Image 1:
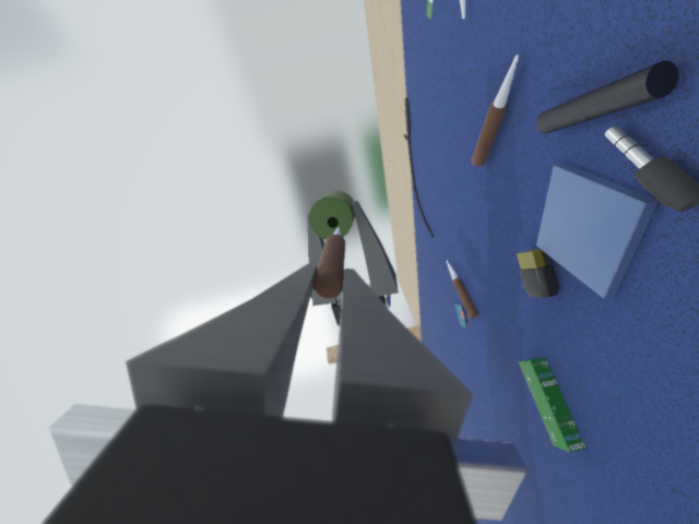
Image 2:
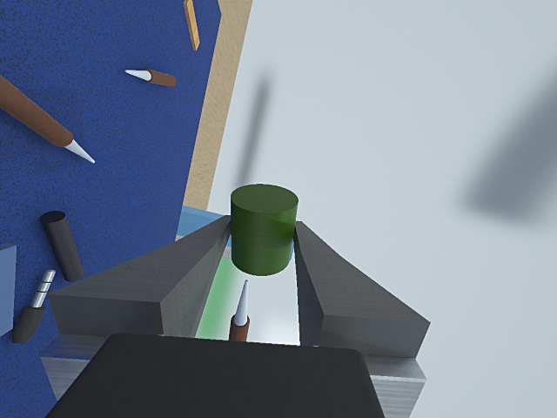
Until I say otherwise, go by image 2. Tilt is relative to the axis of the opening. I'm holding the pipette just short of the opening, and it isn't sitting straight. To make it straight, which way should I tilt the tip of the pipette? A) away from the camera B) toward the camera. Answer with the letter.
B
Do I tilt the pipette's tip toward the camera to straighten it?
Yes.
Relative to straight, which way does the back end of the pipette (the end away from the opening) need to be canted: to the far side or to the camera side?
Far side
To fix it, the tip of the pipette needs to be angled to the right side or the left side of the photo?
It needs to be angled to the left side.
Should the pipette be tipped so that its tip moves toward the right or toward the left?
Its tip should move toward the left.
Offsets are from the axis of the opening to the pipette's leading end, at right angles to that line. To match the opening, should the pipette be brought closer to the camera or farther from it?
Farther
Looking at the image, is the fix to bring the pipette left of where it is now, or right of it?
The fix is to bring it right.
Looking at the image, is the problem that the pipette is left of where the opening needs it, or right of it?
It's left of it.
